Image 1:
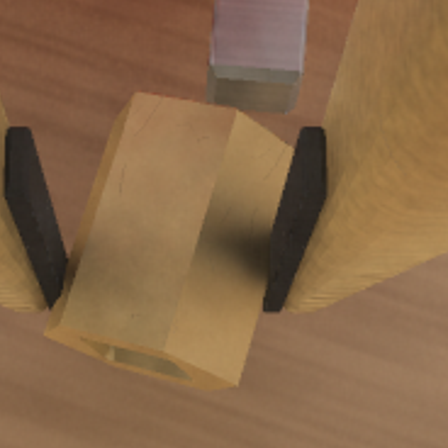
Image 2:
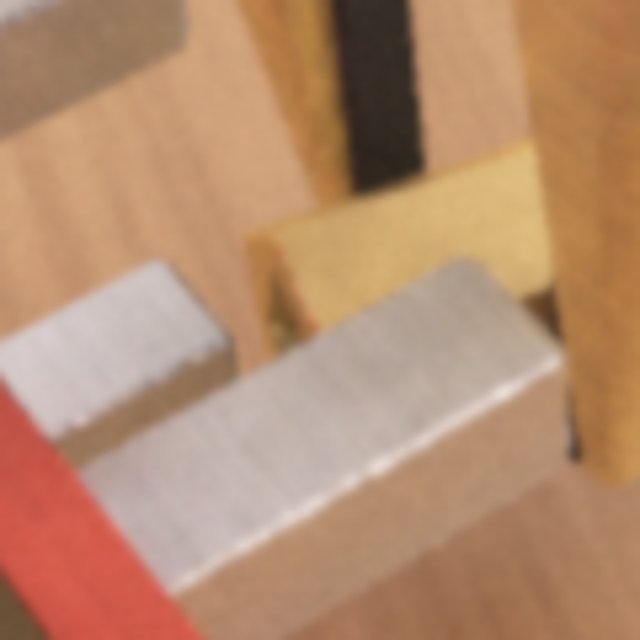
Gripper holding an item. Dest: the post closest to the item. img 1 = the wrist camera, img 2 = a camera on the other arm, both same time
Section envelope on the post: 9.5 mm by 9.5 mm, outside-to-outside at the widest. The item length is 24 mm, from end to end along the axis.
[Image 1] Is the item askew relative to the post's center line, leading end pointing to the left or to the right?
Right
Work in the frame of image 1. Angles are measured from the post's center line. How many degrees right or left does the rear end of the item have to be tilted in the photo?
12° right.
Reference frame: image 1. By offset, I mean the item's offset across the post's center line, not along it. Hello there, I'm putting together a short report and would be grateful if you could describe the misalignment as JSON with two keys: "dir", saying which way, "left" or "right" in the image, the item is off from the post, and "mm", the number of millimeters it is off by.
{"dir": "left", "mm": 4.2}
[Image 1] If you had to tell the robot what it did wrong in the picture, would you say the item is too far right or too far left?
I'd say it's too far left.
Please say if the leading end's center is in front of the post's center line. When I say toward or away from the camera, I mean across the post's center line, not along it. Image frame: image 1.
No
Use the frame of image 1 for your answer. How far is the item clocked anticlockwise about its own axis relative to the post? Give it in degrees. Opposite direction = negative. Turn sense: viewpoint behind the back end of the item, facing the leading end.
15
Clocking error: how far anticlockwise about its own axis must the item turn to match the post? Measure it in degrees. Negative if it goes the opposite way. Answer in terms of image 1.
-15
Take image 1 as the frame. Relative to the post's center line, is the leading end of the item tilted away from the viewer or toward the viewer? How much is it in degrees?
2° toward
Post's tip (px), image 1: (252, 96)
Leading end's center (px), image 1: (207, 135)
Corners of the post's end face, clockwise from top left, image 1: (215, 76), (295, 83), (287, 114), (211, 108)
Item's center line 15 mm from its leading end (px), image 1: (165, 272)
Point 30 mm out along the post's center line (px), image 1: (228, 386)
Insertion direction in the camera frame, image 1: [0.09, -0.96, 0.25]
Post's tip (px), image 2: (209, 335)
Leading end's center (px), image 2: (294, 357)
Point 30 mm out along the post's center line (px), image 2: (562, 141)
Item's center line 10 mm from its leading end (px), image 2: (428, 311)
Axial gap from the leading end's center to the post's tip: 4.1 mm
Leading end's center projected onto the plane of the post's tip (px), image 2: (243, 386)
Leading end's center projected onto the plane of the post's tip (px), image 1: (211, 98)
